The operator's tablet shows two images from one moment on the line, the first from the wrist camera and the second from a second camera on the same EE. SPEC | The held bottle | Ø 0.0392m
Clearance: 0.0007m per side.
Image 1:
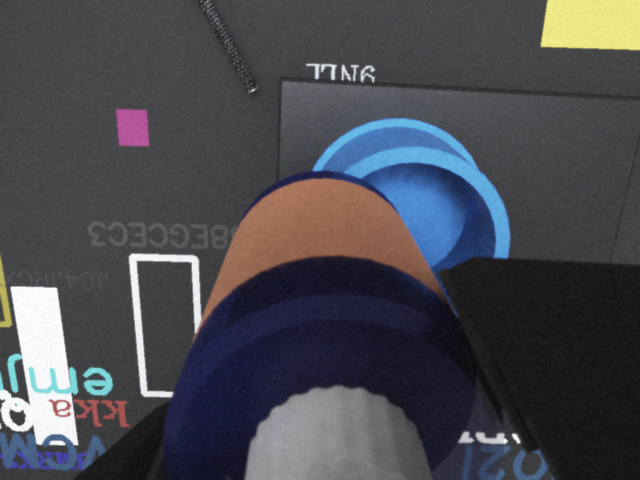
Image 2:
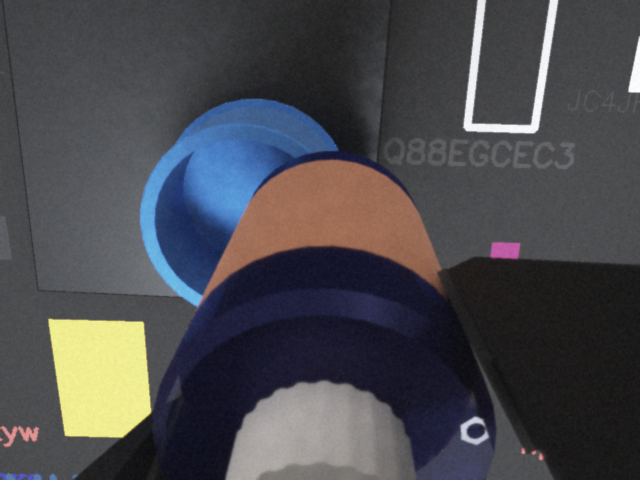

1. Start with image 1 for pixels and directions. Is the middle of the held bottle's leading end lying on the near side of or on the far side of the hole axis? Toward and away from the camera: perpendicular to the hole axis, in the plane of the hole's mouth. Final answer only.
Near side
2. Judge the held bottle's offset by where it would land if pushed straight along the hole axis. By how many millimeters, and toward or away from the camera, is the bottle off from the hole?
4 mm toward the camera.
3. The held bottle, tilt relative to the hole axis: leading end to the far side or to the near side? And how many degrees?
Far side, 1 degree
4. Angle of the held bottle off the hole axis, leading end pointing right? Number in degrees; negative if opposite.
-2
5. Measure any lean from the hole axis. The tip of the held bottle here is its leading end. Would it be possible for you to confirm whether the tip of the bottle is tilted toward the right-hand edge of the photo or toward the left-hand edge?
It is tilted toward the left-hand edge.
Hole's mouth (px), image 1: (408, 248)
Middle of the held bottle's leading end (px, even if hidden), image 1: (321, 254)
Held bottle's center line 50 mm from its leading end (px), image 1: (329, 371)
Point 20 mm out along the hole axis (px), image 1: (422, 282)
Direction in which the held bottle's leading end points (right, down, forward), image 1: [-0.03, -0.32, 0.95]
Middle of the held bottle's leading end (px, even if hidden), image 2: (331, 236)
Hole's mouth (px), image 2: (243, 227)
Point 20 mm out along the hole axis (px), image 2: (229, 259)
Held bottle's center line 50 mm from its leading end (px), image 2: (326, 359)
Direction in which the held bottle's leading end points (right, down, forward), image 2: [0.03, -0.36, 0.93]
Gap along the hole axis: 0.5 cm
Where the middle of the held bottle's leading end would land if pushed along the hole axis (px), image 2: (331, 228)
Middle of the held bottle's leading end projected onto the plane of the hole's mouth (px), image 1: (321, 247)
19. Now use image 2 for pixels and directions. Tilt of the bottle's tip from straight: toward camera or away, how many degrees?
Toward, 2°
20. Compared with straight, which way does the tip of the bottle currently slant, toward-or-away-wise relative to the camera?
Toward the camera
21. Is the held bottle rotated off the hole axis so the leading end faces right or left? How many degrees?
Right, 1 degree
